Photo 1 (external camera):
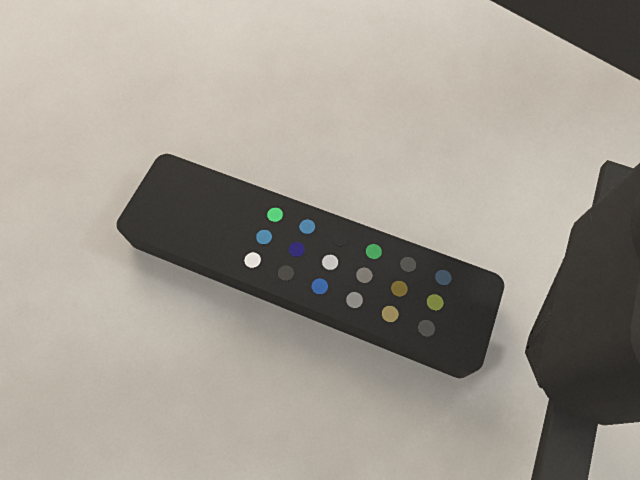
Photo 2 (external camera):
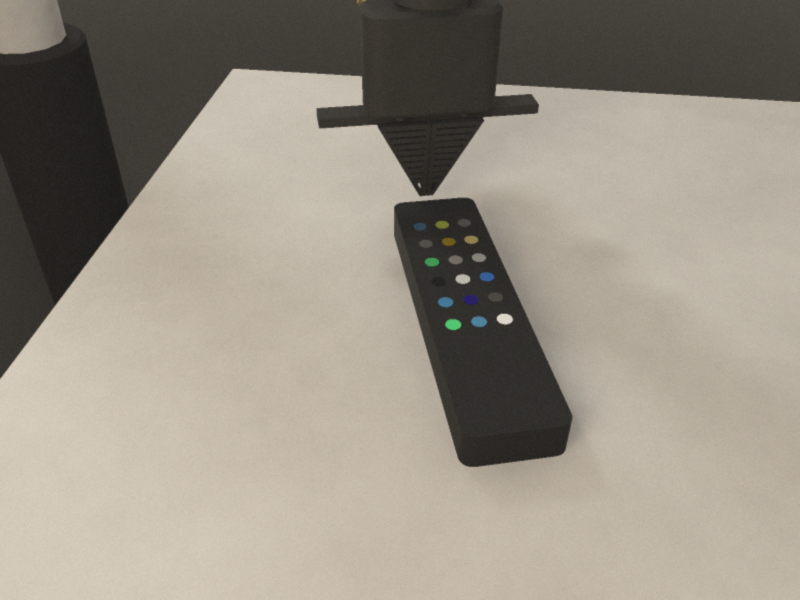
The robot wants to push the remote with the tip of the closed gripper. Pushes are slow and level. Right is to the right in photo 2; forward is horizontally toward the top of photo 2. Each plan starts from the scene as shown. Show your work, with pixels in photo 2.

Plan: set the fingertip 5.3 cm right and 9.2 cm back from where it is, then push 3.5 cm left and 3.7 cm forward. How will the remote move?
Center of mass: (467, 309)
Path: (537, 292) to (461, 248)
Looking along the push, its line passes 3.3 cm right of the center of mass.
Pushing on the right turns it counterclockwise.
Answer: It slides, and turns counterclockwise by about 15° (seen from above).

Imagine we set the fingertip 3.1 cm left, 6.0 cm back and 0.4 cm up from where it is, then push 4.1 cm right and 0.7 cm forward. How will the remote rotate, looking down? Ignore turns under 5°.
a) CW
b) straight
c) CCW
Center of mass: (467, 309)
Path: (369, 248) to (448, 240)
Looking along the push, its line passes 5.0 cm left of the center of mass.
Pushing on the left turns it clockwise.
Answer: a

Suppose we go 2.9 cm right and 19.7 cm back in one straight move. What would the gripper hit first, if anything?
Path of the gripper's tip: (425, 193) to (513, 463)
Height above the table: 1.1 cm to 1.1 cm
After 1.6 cm, a finger hits the remote at (433, 200).
Answer: The remote

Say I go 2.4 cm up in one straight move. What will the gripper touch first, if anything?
Path of the gripper's tip: (425, 193) to (426, 156)
Height above the table: 1.1 cm to 3.5 cm
Nothing is in the way.
Answer: Nothing

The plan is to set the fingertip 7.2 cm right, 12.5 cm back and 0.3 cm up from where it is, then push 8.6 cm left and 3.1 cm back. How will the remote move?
Center of mass: (467, 309)
Path: (591, 333) to (402, 380)
Looking along the push, its line passes 3.9 cm left of the center of mass.
Pushing on the left turns it clockwise.
Answer: It slides, and turns clockwise by about 40° (seen from above).
